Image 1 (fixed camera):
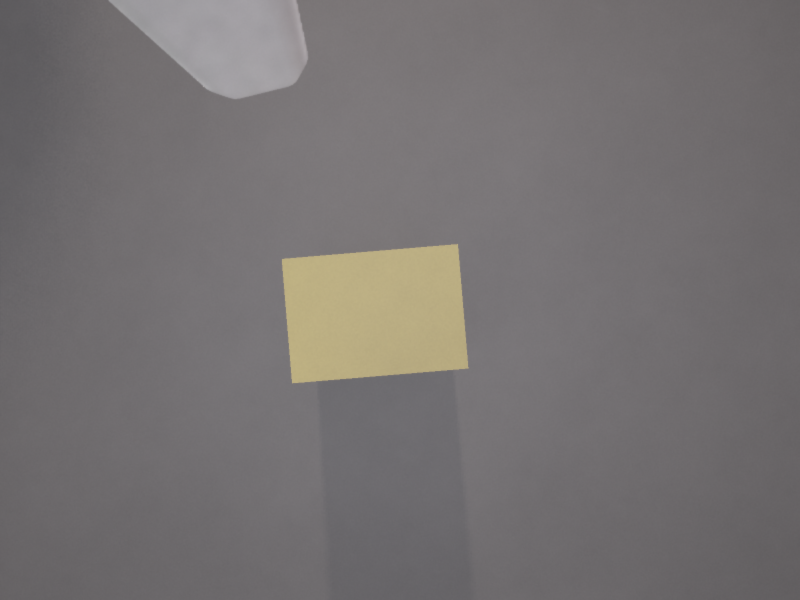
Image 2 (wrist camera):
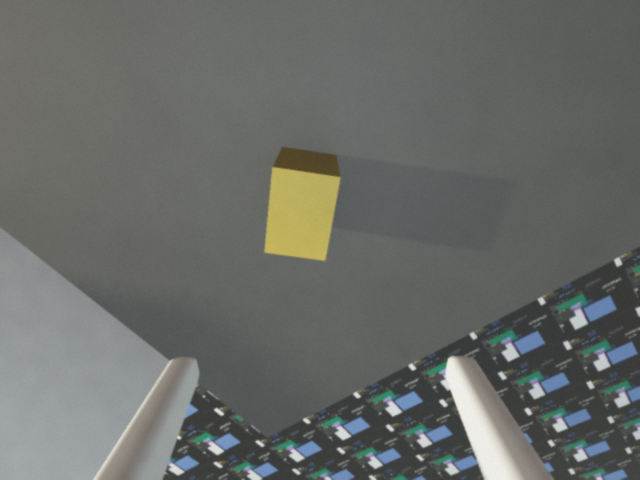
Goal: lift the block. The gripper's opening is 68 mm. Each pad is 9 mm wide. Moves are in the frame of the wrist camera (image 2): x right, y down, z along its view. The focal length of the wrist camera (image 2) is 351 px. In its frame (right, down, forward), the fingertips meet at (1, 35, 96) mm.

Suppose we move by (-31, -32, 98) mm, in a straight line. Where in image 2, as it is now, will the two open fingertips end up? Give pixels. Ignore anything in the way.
(203, 244) and (326, 243)

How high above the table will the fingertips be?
57 mm

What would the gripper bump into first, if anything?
Nothing

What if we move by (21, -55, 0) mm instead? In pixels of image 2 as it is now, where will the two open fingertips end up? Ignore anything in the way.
(275, 164) and (524, 162)

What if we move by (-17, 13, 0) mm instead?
(134, 414) and (382, 413)

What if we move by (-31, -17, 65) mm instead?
(179, 277) and (327, 277)
